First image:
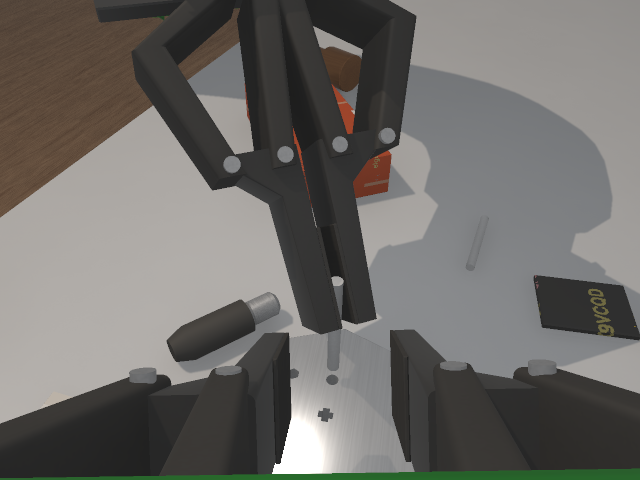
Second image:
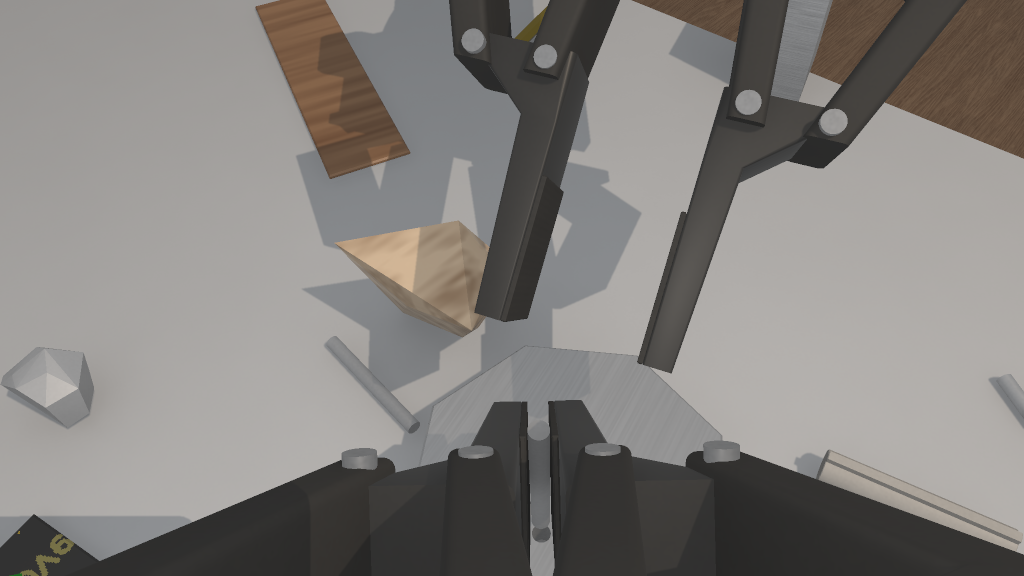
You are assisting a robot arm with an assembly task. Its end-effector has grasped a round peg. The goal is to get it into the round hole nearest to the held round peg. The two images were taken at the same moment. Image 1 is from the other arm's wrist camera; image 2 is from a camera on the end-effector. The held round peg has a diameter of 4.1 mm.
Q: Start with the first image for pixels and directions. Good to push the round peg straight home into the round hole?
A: Yes. It's lined up and straight, so slide it straight in.
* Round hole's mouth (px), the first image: (332, 379)
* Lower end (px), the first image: (333, 366)
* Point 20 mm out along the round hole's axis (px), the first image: (333, 343)
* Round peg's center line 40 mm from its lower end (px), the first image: (336, 282)
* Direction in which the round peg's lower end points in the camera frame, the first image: [-0.01, 0.76, 0.65]
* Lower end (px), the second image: (540, 519)
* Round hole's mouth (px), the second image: (541, 533)
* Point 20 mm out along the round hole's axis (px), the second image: (540, 496)
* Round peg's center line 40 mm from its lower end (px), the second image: (538, 431)
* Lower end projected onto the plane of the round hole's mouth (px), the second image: (541, 533)
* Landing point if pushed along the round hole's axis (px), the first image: (332, 379)
